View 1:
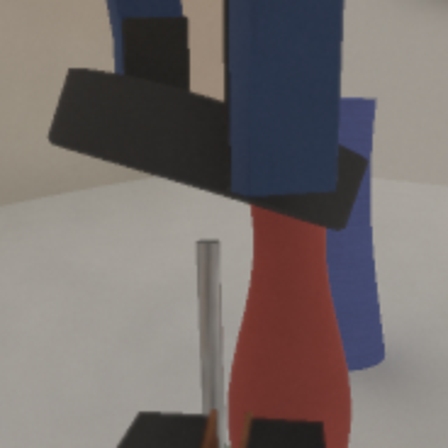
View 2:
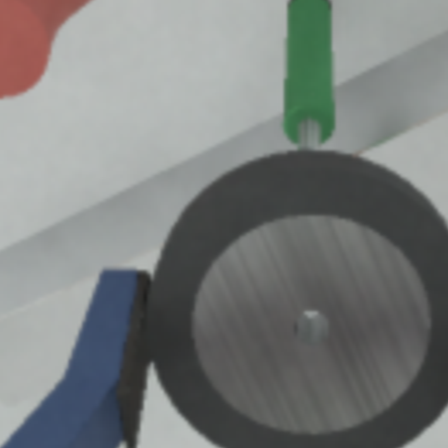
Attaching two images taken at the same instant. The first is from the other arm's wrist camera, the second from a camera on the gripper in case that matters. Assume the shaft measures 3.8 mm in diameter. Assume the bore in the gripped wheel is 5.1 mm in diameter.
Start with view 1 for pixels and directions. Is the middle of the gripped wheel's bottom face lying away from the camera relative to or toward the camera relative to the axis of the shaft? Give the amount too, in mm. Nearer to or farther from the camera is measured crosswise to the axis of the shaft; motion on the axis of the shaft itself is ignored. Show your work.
View 1: leading end at [195, 184], shaft at [207, 241]
View 2: leading end at [310, 300], shaft at [308, 253]
Let g be the gap along the axis, d the offset away from view 1's camera, and s the offset to the right in view 1
s ≈ -1.6 mm
In view 1 it looks 9.1 mm out along the axis: 0.98 g + 0.19 d = 9.1
In view 2 it looks 0.3 mm across the axis (right is positive): -0.95 d + 0.33 s = 0.3
Solving: g = 9.5 mm, d = -0.9 mm
Final answer: Toward, 0.9 mm
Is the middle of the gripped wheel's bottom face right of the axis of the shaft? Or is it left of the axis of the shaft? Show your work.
Leading end at [195, 184], shaft at [207, 241]
Gap along the axis ≈ 9.4 mm
Pushed straight on, it lands at [197, 243]
Its miss has a component of 9.9 px left
Scale that way ≈ 6.3 px/mm
Offset = 9.9 / 6.3 = 1.6 mm
Final answer: Left
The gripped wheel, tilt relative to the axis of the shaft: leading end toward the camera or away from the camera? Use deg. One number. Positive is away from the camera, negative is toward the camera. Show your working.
If it were straight, the gripped wheel would be seen about 83° from end-on
It's seen about 89° from end-on
Its tail end leans 89 - 83 = 6° away from the camera, so its leading end points toward the camera
Final answer: -6
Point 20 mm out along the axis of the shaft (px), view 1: [204, 117]
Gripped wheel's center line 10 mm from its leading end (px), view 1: [215, 124]
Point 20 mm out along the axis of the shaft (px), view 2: [308, 337]
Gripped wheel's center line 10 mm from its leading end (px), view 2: [311, 324]
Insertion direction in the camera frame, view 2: [0.00, -0.47, 0.88]
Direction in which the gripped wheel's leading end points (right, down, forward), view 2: [-0.02, -0.14, 0.99]
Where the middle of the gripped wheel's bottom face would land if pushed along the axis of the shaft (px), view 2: [310, 262]
